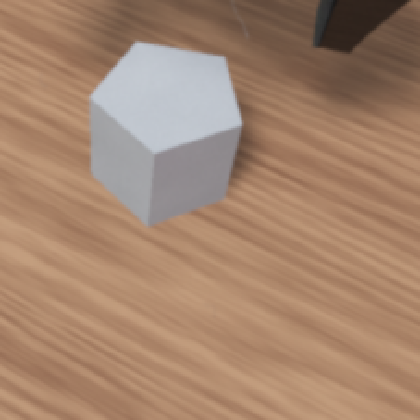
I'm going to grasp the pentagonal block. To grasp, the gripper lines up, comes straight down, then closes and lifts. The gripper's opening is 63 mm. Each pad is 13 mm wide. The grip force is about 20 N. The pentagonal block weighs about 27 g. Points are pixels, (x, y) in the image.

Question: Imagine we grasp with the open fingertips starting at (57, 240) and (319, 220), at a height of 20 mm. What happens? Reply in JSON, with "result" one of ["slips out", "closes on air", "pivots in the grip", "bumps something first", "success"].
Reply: {"result": "closes on air"}
